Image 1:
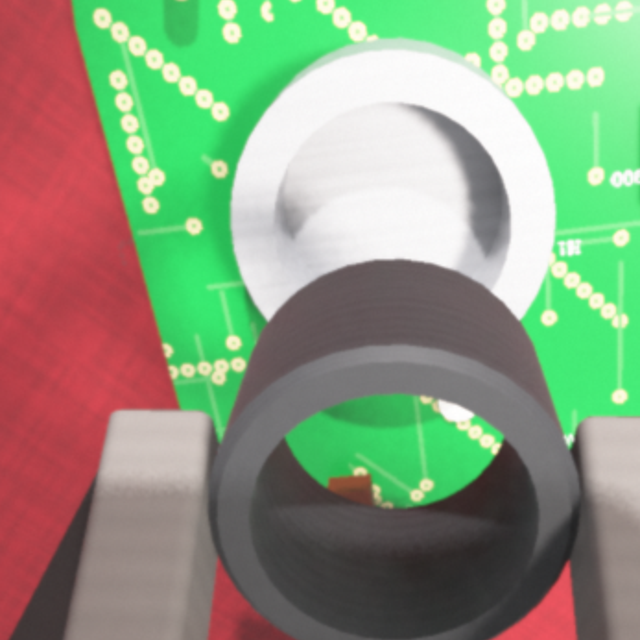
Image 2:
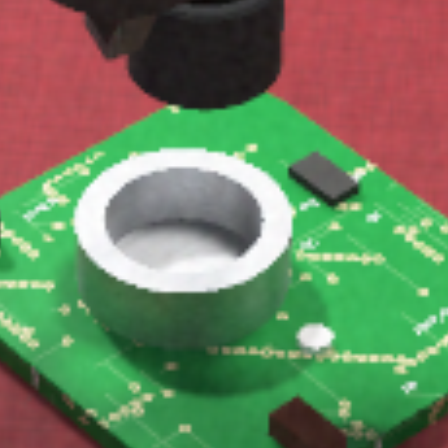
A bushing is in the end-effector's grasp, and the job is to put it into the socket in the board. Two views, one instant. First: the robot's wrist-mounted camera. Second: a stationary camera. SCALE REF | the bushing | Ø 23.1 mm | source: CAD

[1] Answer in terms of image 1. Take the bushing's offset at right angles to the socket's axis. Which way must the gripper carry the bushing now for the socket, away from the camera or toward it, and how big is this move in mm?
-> Toward the camera, 4.2 mm.
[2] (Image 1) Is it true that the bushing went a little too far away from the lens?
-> Yes
